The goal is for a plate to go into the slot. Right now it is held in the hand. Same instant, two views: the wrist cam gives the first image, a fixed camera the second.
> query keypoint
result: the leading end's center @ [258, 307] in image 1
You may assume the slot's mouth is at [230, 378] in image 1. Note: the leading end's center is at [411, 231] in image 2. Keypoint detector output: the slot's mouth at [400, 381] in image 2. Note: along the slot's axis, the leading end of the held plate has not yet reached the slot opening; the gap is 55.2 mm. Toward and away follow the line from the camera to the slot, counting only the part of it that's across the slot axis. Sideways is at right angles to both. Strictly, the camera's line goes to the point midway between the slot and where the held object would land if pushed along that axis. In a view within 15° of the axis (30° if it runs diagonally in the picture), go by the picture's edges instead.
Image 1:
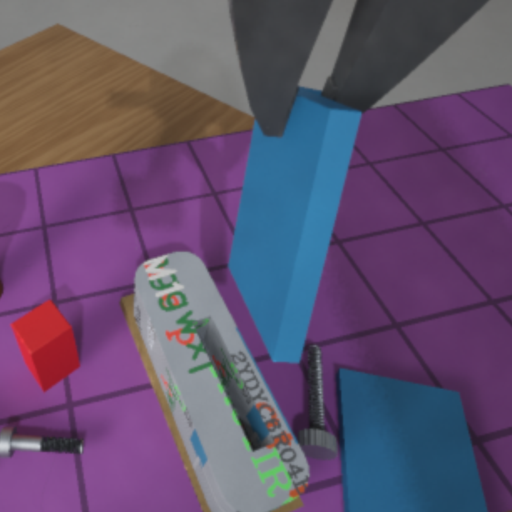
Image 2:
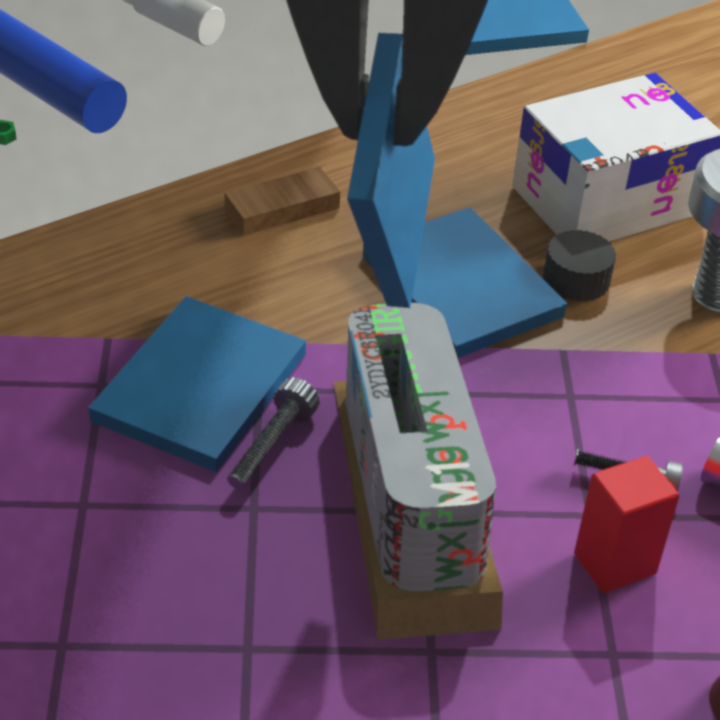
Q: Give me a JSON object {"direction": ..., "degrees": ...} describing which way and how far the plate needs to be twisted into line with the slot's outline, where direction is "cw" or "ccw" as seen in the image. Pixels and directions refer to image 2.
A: {"direction": "ccw", "degrees": 20}
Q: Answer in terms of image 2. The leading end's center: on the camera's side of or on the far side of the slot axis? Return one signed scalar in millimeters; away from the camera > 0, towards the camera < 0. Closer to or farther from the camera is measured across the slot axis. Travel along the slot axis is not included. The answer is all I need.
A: -2.2
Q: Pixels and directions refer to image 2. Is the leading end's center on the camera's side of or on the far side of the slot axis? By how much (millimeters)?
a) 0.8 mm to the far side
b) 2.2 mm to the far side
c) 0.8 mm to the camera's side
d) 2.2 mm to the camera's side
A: d
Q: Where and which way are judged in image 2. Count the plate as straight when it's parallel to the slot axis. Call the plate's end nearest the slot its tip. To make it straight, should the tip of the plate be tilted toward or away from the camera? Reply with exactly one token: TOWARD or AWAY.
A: TOWARD
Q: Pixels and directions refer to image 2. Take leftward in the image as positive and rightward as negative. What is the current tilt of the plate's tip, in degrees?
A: -10°
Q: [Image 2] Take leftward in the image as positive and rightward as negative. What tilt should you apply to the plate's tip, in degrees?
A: 10°
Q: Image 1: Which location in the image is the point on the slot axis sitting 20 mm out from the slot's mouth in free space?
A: [239, 358]
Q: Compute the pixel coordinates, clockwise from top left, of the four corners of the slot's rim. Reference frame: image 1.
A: [191, 322], [210, 315], [274, 442], [252, 452]
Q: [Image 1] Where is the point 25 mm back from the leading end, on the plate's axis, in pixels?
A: [274, 229]
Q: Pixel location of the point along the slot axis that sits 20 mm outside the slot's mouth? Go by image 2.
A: [403, 328]
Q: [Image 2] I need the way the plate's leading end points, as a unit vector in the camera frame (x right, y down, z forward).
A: [0.17, 0.38, 0.91]
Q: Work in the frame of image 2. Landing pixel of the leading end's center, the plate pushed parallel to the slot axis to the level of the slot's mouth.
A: [401, 386]
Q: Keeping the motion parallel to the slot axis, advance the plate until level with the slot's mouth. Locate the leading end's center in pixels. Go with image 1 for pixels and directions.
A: [227, 372]
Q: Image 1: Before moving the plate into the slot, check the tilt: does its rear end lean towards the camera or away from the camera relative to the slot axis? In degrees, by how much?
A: 30° away
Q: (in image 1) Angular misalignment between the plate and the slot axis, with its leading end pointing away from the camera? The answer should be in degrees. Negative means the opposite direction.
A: -30
